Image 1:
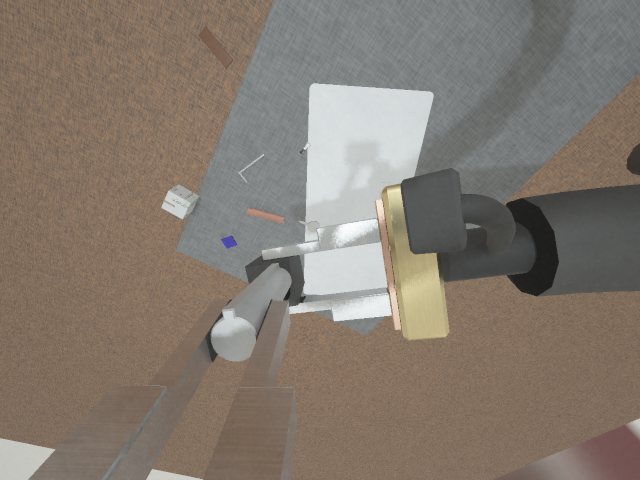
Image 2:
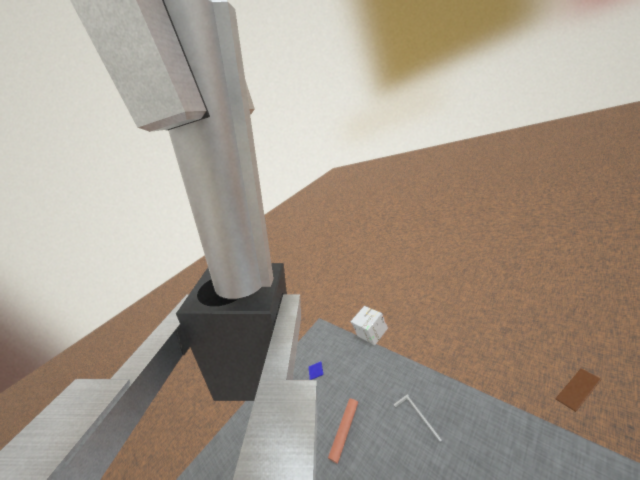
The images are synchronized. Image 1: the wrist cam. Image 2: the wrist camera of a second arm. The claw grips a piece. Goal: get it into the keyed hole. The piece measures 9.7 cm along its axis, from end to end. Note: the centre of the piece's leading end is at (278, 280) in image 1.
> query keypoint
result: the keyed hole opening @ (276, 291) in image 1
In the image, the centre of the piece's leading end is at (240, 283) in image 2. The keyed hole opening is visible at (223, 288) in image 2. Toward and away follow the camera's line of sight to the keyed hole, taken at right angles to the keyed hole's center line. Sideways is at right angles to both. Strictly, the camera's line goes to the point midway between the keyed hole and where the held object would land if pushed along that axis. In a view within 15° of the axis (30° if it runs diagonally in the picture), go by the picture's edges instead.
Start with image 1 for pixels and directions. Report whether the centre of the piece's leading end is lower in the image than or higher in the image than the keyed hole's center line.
Higher

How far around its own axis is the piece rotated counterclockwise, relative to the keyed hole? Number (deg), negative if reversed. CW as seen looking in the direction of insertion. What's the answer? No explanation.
-2

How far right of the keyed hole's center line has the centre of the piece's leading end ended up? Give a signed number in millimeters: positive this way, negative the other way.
3.1

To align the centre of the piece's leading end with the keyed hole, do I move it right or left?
Left

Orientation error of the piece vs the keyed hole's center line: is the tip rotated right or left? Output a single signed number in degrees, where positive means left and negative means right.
-1
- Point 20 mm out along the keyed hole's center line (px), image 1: (272, 299)
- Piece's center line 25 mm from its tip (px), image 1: (271, 289)
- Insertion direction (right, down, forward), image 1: [0.02, -0.13, 0.99]
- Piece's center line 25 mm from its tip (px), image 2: (230, 236)
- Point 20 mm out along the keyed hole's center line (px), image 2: (214, 255)
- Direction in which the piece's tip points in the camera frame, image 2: [0.02, 0.87, 0.49]
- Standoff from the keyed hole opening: 7.9 mm
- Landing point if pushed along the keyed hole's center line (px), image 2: (243, 296)
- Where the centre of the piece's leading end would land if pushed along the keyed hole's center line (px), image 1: (280, 277)

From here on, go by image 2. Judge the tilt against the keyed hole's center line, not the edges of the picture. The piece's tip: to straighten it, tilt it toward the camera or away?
Away, by 2°.

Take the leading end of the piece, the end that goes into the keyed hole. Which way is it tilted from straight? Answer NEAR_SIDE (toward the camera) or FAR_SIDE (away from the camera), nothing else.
NEAR_SIDE
